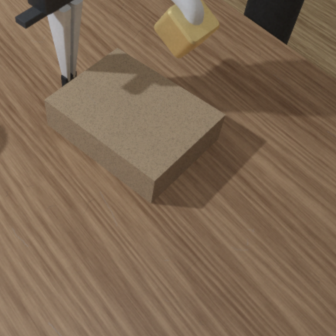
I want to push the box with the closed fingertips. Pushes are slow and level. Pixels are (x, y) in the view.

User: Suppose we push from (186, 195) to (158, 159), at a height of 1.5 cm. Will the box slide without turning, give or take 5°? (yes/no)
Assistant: yes
